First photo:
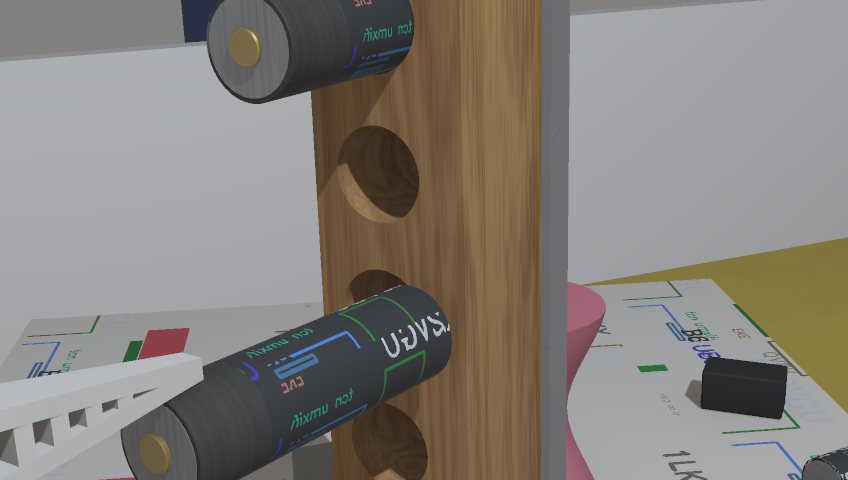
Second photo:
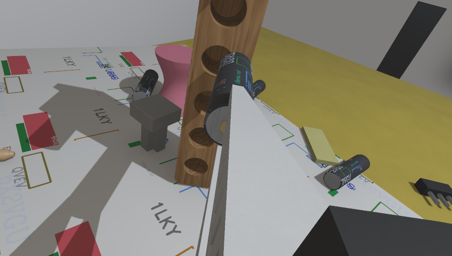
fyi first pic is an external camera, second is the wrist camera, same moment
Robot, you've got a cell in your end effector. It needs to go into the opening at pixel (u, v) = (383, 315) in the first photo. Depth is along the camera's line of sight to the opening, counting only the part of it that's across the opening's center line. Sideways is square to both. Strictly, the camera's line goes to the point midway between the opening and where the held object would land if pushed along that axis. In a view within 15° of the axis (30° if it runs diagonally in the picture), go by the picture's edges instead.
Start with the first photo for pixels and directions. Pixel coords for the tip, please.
(413, 331)

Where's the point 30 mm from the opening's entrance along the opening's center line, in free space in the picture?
(299, 362)

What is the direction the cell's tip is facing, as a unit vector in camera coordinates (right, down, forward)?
[0.61, -0.23, 0.76]

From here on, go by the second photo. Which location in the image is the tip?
(235, 68)

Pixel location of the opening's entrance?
(217, 61)

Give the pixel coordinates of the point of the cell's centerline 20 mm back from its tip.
(234, 80)

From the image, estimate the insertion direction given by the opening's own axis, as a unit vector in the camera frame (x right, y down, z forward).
[0.00, -0.58, 0.81]

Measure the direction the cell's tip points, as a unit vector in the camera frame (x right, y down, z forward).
[0.07, -0.54, 0.84]

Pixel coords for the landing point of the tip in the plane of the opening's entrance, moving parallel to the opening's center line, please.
(235, 64)

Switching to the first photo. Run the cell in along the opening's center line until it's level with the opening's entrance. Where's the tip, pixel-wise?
(428, 323)

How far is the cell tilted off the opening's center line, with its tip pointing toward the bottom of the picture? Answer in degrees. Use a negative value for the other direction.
4

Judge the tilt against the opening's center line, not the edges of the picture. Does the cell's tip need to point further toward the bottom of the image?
No

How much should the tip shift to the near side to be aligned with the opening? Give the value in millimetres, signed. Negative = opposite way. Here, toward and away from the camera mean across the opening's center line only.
-10.2

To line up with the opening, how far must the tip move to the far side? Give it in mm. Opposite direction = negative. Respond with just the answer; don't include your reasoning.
10.2

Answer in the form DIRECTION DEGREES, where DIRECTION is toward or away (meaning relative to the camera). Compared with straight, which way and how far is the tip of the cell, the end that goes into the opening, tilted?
toward 3

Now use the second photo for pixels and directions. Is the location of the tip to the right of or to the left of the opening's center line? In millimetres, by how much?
Right, 11.8 mm
